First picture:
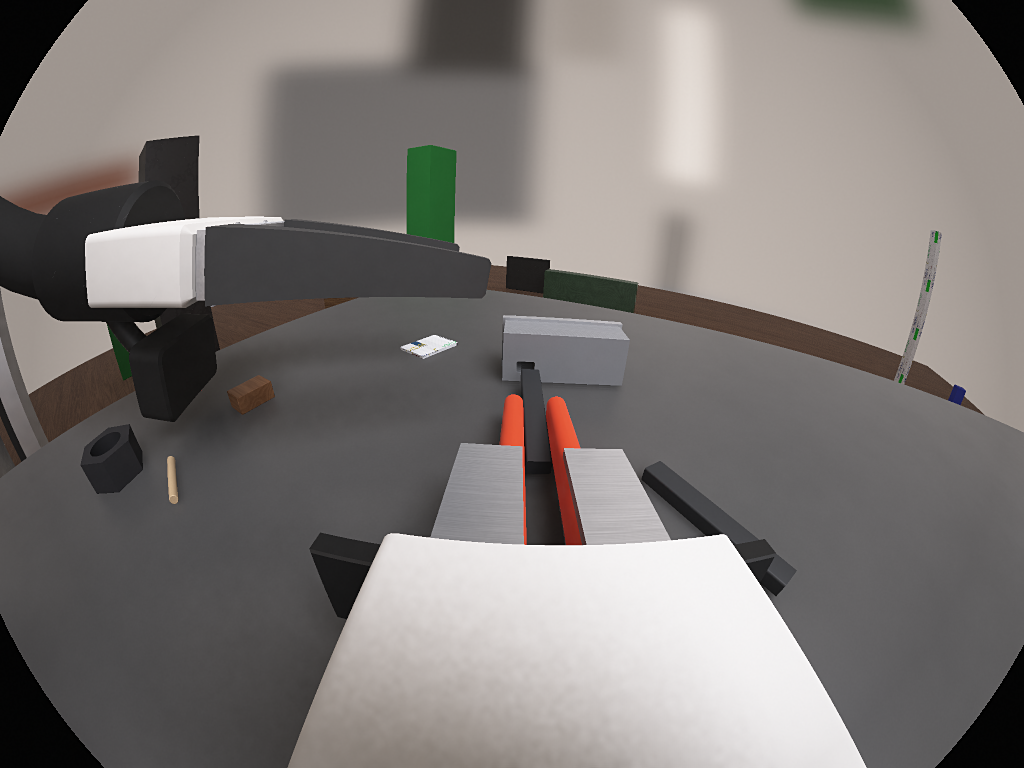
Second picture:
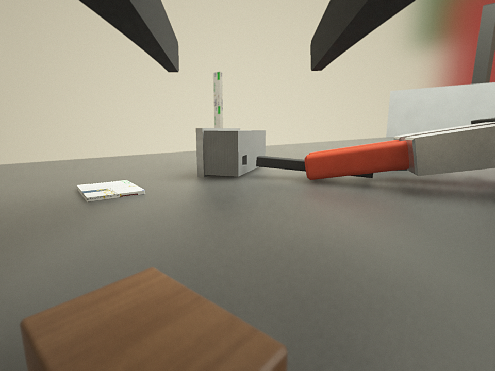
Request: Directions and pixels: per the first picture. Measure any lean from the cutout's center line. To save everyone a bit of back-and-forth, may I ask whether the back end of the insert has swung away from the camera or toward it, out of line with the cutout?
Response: Away
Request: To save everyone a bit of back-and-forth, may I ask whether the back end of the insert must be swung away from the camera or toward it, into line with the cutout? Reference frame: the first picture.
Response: Toward
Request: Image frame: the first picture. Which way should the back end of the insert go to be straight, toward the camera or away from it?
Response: Toward the camera, by 4°.
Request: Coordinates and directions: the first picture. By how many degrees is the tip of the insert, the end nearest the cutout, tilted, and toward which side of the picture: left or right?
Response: 2° to the left
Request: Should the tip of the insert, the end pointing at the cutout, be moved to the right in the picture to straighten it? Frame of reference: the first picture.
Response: Yes
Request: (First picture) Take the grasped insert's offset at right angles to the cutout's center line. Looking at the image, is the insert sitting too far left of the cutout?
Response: No
